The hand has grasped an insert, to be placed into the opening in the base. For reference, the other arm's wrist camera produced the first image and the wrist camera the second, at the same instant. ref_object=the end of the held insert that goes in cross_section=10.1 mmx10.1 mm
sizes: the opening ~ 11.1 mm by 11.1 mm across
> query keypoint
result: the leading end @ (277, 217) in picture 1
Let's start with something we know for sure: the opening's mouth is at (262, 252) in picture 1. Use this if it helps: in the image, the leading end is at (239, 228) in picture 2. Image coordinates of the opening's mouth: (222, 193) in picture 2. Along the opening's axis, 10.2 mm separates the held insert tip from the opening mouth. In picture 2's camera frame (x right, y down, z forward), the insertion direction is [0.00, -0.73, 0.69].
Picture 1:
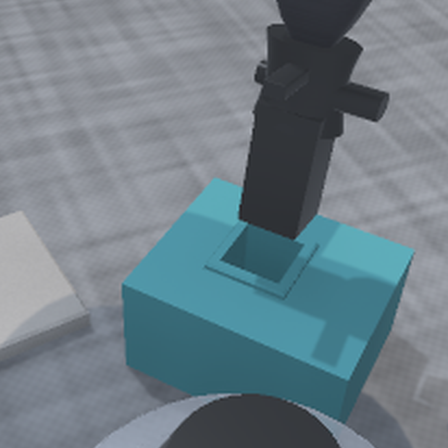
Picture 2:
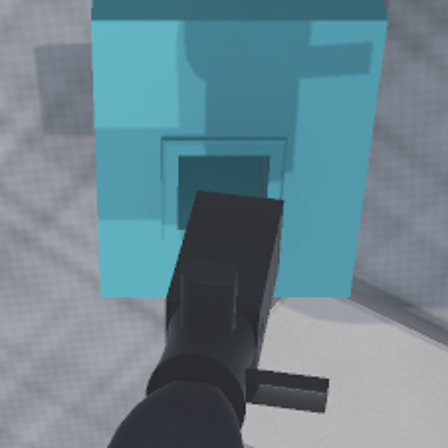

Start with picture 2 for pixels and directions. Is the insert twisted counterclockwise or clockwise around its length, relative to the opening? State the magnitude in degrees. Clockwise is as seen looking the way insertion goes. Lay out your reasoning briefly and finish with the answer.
Across its leading end, its midline runs from (199, 223) to (279, 233)
Matched to the opening, that would run from (199, 223) to (279, 233)
So it's rolled about 0°
=> 0 degrees
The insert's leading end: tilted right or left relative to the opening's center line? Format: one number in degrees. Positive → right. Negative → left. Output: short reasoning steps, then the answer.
Leading end at (239, 228)
30 mm back along its center line: (195, 405)
If it were straight, that would be at (252, 408)
The difference has a component of 56.7 px left
At about 9.75 px/mm, that's 56.7 / 9.75 = 5.8 mm
Its rear end leans asin(5.8 / 30) = 11° that way, so its leading end points right
=> 11
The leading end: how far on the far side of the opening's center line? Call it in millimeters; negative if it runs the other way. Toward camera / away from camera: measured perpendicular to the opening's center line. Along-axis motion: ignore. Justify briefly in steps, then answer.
Picture 2: leading end at (239, 228), opening at (222, 193)
Picture 1: leading end at (277, 217), opening at (262, 252)
Let g be the gap along the axis, d the offset away from picture 2's camera, and s the offset to the right in picture 2
s ≈ 1.7 mm
In picture 2 it looks 4.1 mm out along the axis: 0.59 g + 0.81 d - 0.01 s = 4.1
In picture 1 it looks 1.8 mm across the axis (right is positive): -0.96 d - 0.27 s = 1.8
Solving: g = 10.2 mm, d = -2.4 mm
=> -2.4
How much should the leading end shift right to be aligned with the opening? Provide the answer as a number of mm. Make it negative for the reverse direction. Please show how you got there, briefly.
Leading end at (239, 228), opening at (222, 193)
Gap along the axis ≈ 10.2 mm
Pushed straight in, it lands at (235, 176)
Its miss has a component of 14.1 px right
Scale that way ≈ 8.15 px/mm
Offset = 14.1 / 8.15 = 1.7 mm
=> -1.7
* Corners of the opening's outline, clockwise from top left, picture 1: (248, 223), (304, 244), (278, 283), (219, 260)
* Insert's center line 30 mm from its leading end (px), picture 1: (314, 38)
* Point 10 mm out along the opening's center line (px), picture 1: (267, 208)
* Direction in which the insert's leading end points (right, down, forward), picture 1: [-0.13, 0.83, 0.54]
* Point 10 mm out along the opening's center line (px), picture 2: (225, 244)
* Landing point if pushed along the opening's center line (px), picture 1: (272, 262)
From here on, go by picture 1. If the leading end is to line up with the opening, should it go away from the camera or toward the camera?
Away
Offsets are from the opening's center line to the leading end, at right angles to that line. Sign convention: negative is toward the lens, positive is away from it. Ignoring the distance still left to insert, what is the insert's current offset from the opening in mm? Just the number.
-2.3
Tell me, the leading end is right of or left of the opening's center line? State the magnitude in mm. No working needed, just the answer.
Right, 1.8 mm
